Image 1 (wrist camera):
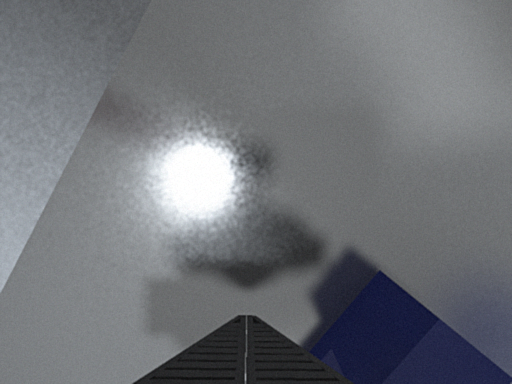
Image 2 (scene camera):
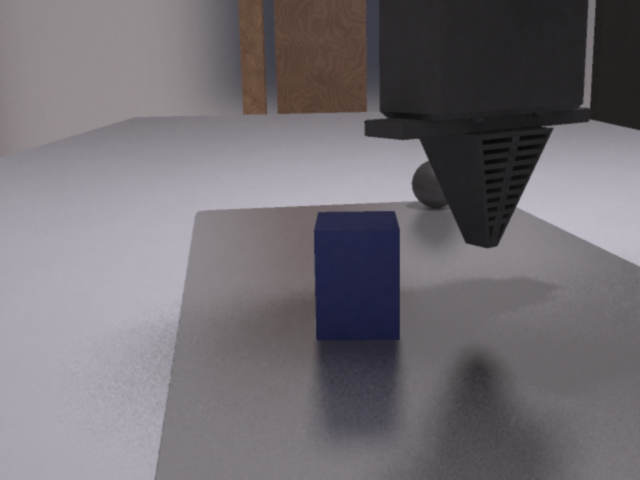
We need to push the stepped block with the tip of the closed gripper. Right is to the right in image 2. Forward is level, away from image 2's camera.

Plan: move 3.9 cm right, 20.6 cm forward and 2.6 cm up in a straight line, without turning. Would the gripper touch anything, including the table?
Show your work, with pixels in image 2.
Path of the gripper's tip: [481, 244] to [479, 132]
Height above the table: 2.4 cm to 4.9 cm
Nothing is in the way.
Answer: No.
